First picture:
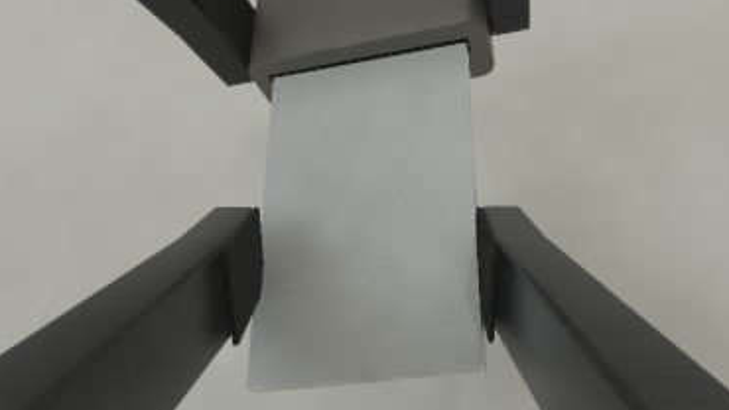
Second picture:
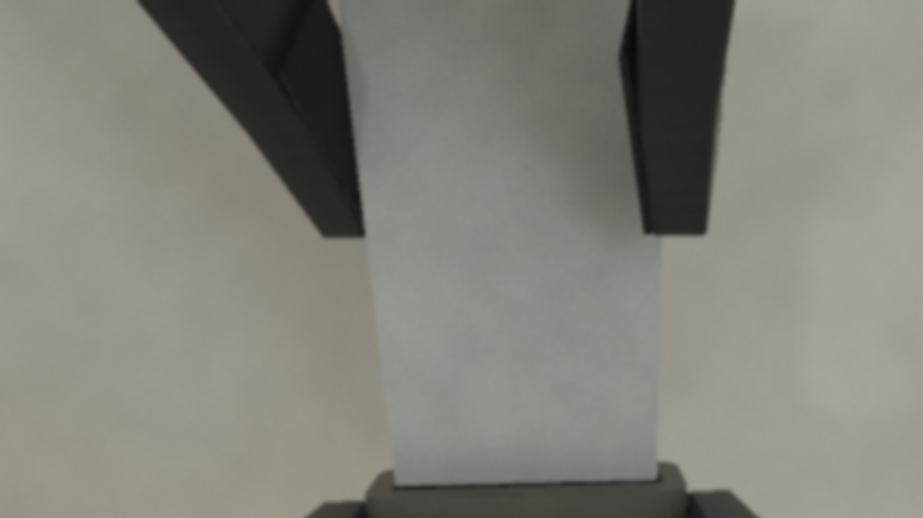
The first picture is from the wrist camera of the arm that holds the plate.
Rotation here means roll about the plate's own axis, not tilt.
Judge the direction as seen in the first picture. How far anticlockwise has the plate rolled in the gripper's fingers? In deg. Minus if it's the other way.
+16
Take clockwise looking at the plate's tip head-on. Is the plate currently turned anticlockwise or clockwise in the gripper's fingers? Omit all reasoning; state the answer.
clockwise
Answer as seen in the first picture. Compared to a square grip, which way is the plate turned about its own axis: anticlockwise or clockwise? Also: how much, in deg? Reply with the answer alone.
anticlockwise, 16°
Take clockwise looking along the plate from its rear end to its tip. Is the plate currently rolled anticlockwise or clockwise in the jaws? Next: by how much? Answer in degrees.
anticlockwise, 16°
